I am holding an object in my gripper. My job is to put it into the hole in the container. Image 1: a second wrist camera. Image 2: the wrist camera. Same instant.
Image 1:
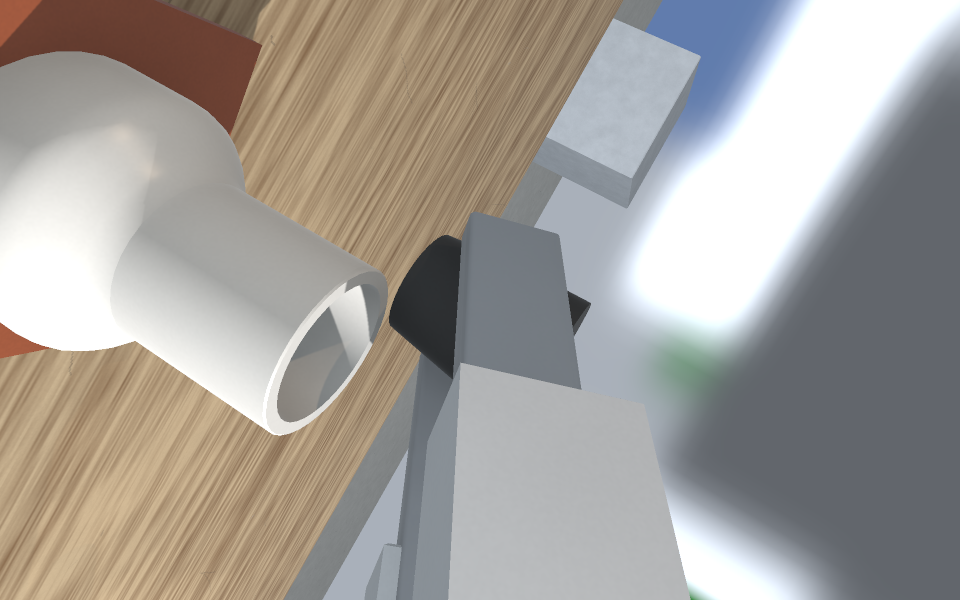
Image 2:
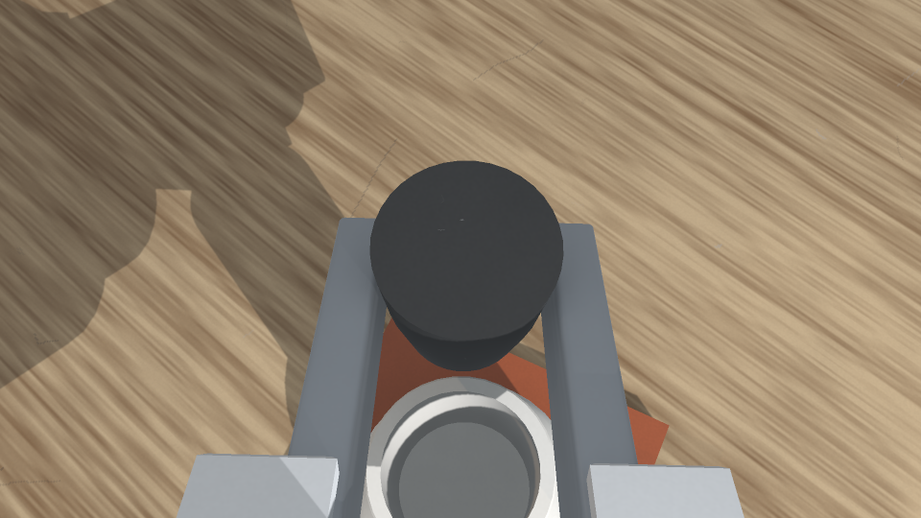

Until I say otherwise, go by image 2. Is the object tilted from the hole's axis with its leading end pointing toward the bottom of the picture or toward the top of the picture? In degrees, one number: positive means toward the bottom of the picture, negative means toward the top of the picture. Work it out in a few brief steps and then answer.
Leading end at (463, 311)
30 mm back along its center line: (465, 262)
If it were straight, that would be at (459, 261)
The difference has a component of 1.3 px toward the bottom of the picture
At about 5.09 px/mm, that's 1.3 / 5.09 = 0.3 mm
Its back end leans asin(0.3 / 30) = 1° that way, so its leading end points toward the top of the picture
Answer: -1

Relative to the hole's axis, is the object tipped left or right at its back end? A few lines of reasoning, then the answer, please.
Leading end at (463, 311)
30 mm back along its center line: (465, 262)
If it were straight, that would be at (459, 261)
The difference has a component of 6.1 px right
At about 5.48 px/mm, that's 6.1 / 5.48 = 1.1 mm
Its back end leans asin(1.1 / 30) = 2° that way, so its leading end points left
Answer: Right

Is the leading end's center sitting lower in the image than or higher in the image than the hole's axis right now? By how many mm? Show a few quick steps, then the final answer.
Leading end at (463, 311), hole at (460, 470)
Gap along the axis ≈ 0.7 mm
Pushed straight in, it lands at (463, 312)
Its miss has a component of 157.7 px toward the top of the picture
Scale that way ≈ 4.68 px/mm
Offset = 157.7 / 4.68 = 33.7 mm
Answer: Higher, 33.7 mm

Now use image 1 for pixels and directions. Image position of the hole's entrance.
(332, 353)

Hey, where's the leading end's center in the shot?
(421, 282)

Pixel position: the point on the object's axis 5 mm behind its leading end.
(438, 292)

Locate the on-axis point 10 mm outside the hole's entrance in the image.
(372, 378)

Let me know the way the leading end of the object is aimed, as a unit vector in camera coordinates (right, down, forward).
[-0.83, -0.51, 0.20]

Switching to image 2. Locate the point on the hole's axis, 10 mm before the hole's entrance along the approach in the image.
(458, 464)

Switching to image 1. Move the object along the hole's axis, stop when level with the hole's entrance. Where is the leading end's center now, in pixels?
(419, 280)

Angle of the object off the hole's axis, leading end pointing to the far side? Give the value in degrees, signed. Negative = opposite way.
-1
